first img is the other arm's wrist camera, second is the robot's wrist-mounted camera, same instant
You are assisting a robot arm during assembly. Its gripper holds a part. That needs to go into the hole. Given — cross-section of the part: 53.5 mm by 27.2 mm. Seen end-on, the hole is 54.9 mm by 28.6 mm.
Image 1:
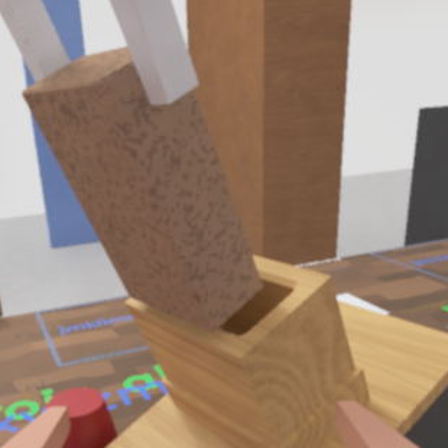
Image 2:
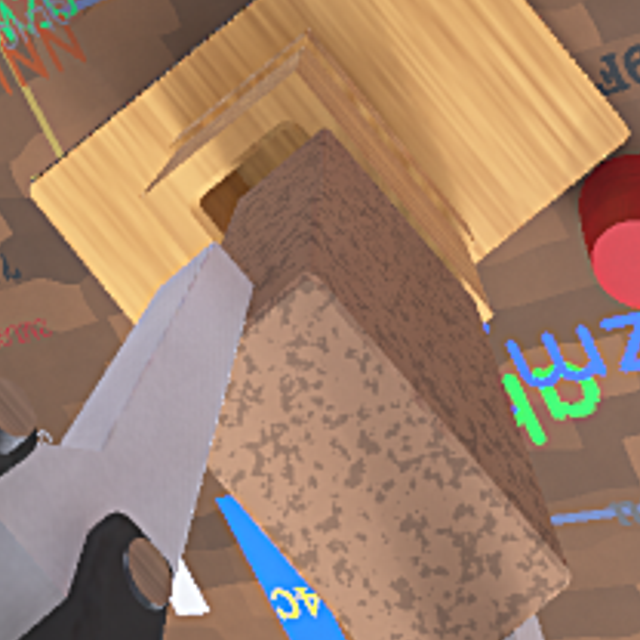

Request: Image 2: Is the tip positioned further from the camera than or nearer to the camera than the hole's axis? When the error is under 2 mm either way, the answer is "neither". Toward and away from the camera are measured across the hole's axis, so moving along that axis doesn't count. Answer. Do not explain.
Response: Nearer
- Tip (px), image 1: (192,293)
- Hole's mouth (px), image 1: (218,290)
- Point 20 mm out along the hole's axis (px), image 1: (200,247)
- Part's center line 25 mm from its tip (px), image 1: (167,238)
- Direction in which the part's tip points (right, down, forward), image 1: [0.37, 0.74, 0.56]
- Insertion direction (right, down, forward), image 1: [0.37, 0.74, 0.56]
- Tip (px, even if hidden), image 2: (356,252)
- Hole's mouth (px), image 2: (316,256)
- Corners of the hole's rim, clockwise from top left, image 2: (194,203), (289,125), (439,309), (343,387)
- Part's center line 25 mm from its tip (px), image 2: (358,298)
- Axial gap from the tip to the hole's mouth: 4 mm
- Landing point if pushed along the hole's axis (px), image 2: (356,246)
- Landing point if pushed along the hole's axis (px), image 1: (195,301)
